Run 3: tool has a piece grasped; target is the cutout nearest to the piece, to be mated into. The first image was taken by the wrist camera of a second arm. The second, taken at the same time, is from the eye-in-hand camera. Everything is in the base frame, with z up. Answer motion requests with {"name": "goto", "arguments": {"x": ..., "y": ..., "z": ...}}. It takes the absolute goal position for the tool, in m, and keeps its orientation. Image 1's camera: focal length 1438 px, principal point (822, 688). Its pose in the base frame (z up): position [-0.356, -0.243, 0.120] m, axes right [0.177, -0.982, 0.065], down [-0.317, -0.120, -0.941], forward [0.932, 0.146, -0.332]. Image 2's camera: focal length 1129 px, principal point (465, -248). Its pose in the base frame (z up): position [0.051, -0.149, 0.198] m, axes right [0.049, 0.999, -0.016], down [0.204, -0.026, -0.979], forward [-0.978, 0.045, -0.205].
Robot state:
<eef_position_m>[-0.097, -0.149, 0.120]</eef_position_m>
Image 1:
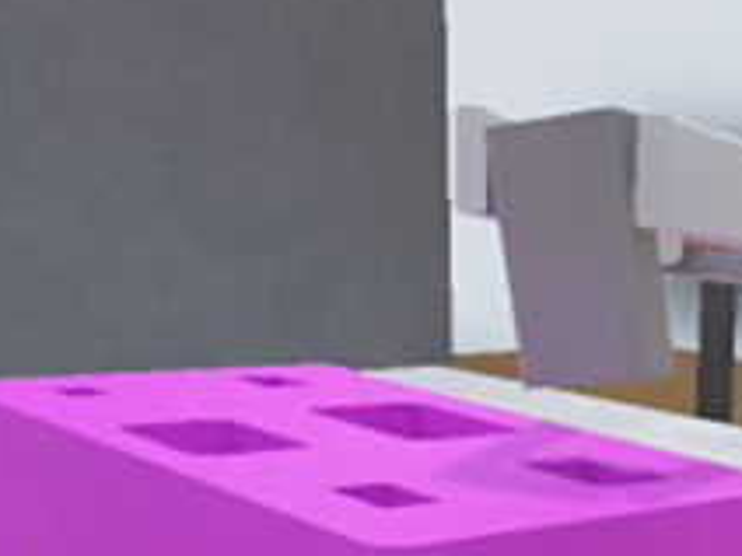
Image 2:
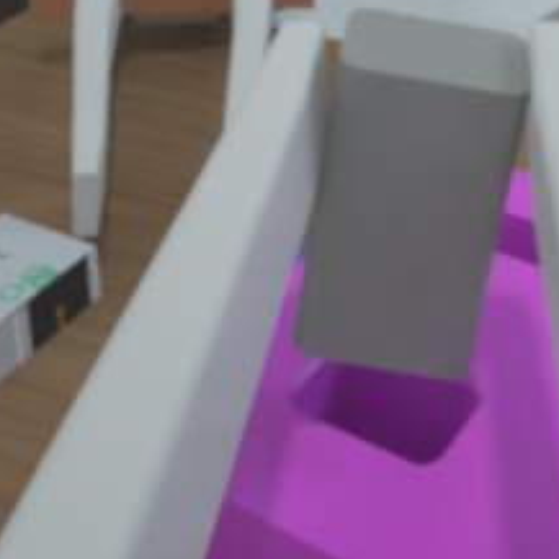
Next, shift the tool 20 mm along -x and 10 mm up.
{"name": "goto", "arguments": {"x": -0.117, "y": -0.149, "z": 0.130}}
